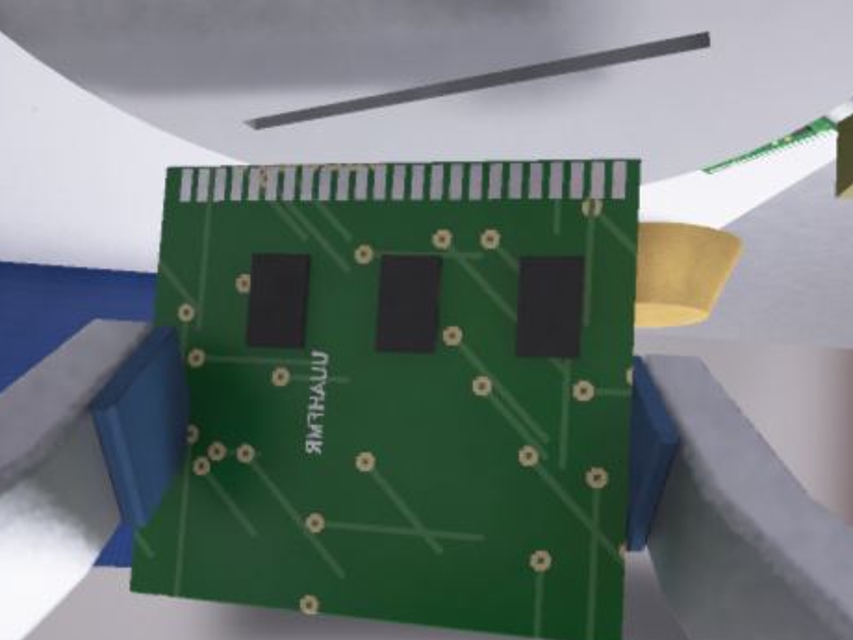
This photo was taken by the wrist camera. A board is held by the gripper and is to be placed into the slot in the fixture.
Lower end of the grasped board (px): (389, 165)
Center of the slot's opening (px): (441, 89)
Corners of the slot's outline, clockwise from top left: (240, 121), (709, 31), (710, 47), (255, 130)
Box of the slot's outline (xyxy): [240, 31, 710, 130]
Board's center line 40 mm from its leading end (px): (364, 552)
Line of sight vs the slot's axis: 62 deg
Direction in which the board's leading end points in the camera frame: [0.06, -1.00, 0.06]
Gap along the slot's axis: 7.5 mm
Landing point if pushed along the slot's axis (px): (394, 95)
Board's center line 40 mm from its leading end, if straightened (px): (364, 552)
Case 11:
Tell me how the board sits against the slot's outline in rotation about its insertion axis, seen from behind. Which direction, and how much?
Clockwise, 15 degrees
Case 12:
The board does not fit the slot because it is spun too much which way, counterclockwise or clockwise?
clockwise
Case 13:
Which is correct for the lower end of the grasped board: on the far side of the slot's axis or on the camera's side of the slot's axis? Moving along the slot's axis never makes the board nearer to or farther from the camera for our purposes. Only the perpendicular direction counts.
Far side
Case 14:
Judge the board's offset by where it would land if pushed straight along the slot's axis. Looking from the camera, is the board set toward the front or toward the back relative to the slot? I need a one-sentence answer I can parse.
It is set toward the back.
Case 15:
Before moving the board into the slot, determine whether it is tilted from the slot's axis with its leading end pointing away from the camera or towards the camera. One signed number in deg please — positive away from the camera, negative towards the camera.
0
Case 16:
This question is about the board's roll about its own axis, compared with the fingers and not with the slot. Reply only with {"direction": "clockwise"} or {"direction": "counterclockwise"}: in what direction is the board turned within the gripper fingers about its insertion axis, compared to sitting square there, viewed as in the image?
{"direction": "counterclockwise"}
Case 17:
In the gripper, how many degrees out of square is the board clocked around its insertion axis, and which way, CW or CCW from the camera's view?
13° CCW
